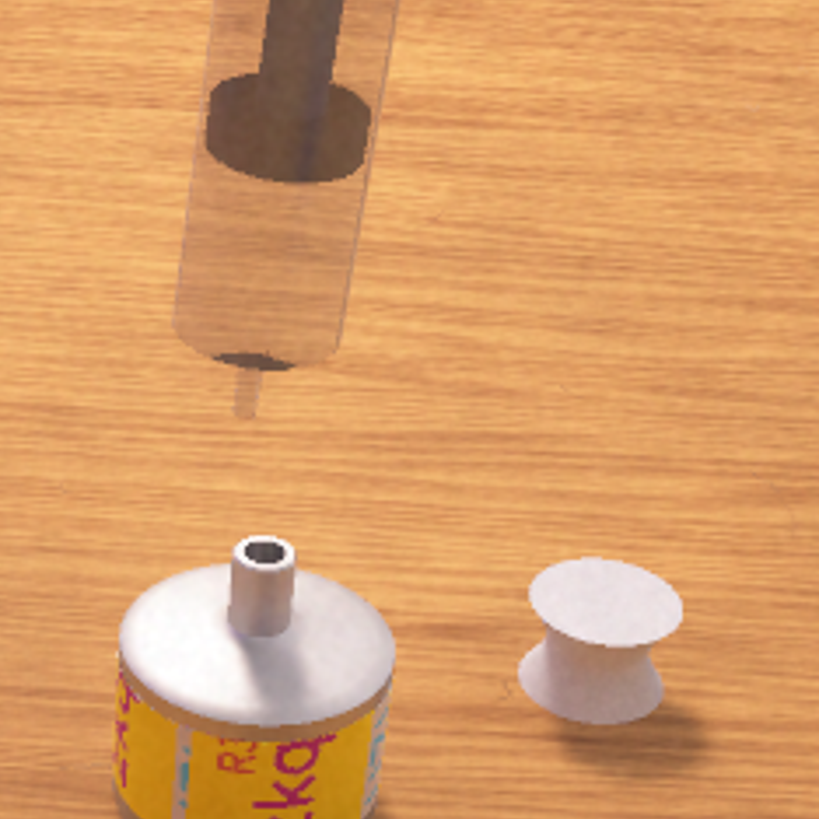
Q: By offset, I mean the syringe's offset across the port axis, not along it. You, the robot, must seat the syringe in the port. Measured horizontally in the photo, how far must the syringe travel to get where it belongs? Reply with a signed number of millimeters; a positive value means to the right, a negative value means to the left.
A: +4.6 mm
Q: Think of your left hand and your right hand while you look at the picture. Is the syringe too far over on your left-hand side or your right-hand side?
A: It's too far over on the left-hand side.
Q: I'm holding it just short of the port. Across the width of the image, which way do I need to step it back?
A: To the right.
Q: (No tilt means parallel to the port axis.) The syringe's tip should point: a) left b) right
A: b
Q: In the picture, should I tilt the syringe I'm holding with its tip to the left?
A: No
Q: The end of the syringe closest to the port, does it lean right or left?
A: It leans left.
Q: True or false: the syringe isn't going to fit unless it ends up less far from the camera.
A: True
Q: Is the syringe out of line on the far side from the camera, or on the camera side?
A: On the far side from the camera, 11.5 mm.
